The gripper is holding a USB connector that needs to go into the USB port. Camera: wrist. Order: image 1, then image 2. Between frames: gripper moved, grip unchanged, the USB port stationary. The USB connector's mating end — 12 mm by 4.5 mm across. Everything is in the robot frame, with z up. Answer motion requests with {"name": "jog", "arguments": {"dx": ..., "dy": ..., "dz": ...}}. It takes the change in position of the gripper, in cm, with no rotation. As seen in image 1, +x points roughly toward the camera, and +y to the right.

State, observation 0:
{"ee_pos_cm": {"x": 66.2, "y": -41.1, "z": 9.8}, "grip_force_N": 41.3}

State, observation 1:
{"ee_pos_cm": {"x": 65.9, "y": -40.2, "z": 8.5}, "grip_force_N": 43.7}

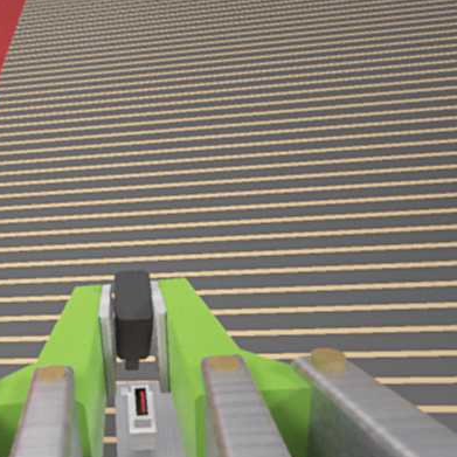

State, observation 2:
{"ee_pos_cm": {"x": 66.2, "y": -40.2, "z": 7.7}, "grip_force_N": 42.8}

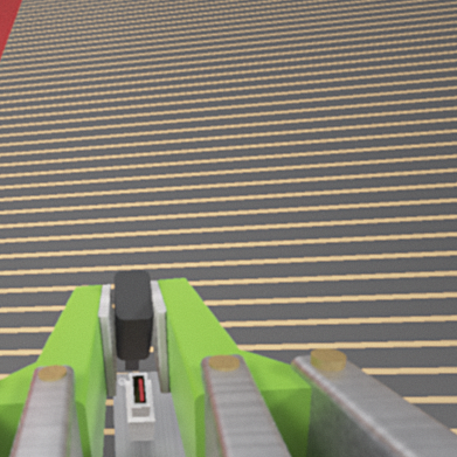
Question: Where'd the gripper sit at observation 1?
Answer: {"x": 65.9, "y": -40.2, "z": 8.5}
